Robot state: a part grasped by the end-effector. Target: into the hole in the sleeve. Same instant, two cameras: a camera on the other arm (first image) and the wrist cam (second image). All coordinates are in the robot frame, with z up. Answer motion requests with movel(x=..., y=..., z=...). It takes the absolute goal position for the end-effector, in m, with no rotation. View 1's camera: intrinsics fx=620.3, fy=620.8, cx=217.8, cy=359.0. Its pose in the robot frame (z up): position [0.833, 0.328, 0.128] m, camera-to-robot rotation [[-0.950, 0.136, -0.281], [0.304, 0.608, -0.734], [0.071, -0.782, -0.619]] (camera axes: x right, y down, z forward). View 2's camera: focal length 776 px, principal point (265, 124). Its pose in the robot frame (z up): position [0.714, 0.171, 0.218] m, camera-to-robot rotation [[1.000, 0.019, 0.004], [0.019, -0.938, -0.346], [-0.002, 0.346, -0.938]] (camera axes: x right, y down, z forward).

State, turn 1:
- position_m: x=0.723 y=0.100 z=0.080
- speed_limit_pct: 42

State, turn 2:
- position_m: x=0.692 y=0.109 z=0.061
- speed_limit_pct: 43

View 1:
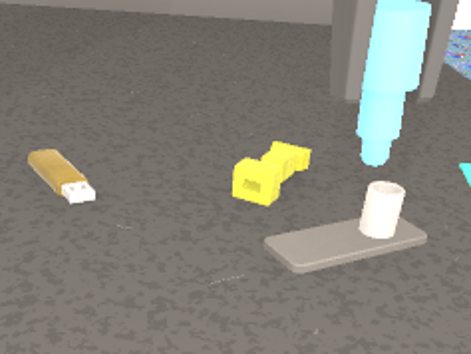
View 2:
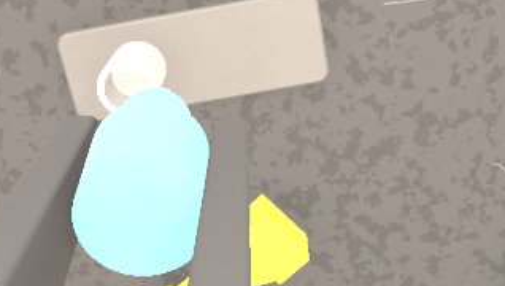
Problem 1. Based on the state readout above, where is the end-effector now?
x=0.692 y=0.109 z=0.061

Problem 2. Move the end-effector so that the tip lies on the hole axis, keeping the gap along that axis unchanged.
movel(x=0.682, y=0.109, z=0.061)

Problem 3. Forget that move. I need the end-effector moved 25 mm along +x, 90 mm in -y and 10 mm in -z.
movel(x=0.717, y=0.019, z=0.051)
